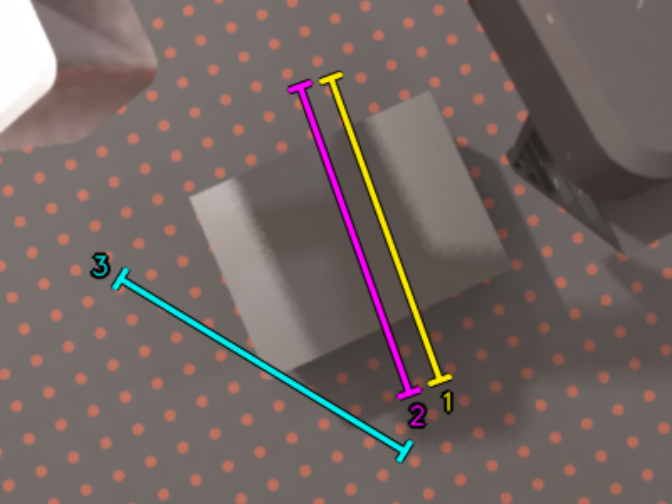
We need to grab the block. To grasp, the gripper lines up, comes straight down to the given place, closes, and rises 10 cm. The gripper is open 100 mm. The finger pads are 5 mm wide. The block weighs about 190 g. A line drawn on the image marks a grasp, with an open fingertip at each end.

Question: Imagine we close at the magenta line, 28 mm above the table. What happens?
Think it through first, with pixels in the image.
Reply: Open fingertips: [300, 86] and [409, 393]
Way in: clear.
The fingers overlap it by 22 mm from their tips.
Width at the pads: 56 mm
Once gripped, the pads press on it about 5° from head-on.
Weight: about 190 g
Center of mass: [354, 238], 2 mm horizontally from the middle of where it's gripped
The pads can hold that.
Answer: It's held firmly, and lifts cleanly.
